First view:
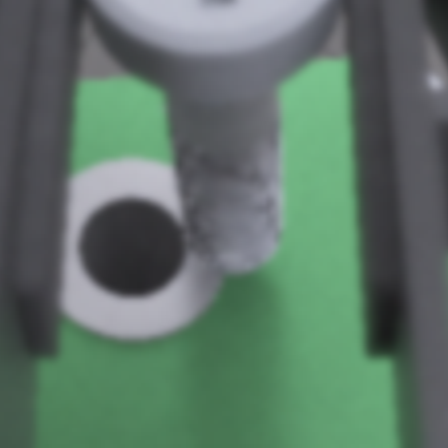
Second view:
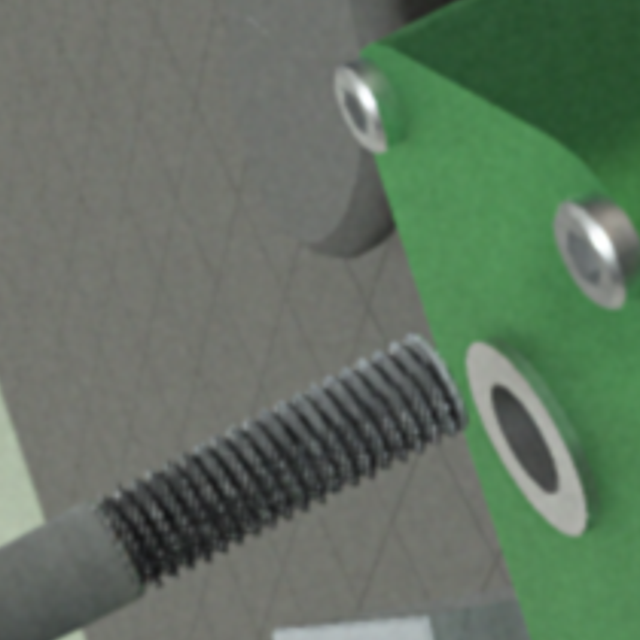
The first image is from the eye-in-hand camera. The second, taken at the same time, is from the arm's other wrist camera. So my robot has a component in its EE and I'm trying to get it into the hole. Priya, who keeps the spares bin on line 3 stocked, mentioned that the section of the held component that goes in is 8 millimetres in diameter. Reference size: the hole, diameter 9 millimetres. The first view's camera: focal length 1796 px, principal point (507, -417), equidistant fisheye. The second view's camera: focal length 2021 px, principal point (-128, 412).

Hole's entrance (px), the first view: (132, 247)
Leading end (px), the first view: (233, 228)
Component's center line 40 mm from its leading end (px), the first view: (215, 7)
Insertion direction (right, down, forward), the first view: [-0.13, 0.64, 0.76]
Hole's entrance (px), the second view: (524, 439)
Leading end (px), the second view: (440, 380)
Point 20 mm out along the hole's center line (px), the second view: (276, 561)
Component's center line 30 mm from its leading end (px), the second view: (59, 577)
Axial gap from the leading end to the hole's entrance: 5 mm
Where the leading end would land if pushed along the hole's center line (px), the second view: (501, 351)
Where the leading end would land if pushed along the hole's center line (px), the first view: (233, 247)

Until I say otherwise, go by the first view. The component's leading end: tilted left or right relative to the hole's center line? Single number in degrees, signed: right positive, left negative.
1

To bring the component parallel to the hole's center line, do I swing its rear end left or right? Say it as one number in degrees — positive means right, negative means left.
1

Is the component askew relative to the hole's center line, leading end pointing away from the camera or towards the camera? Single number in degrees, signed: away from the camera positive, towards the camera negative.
0

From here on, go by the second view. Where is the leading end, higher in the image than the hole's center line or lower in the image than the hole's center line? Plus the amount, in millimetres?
Higher, 6 mm

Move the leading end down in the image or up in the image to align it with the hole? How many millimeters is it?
Down, 6 mm
